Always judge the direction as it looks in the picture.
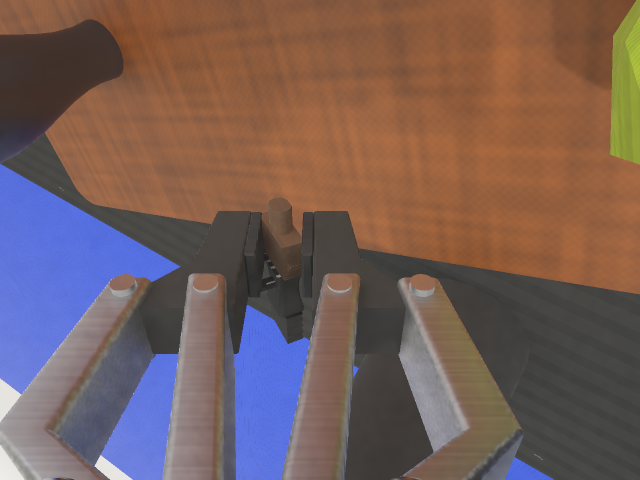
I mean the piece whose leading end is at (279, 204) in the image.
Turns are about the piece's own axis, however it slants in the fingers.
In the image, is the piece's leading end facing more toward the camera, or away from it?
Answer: Toward

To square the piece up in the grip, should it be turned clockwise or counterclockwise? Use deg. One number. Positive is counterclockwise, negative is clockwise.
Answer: -26

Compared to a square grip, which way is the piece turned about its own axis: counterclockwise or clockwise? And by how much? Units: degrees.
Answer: Counterclockwise, 26°
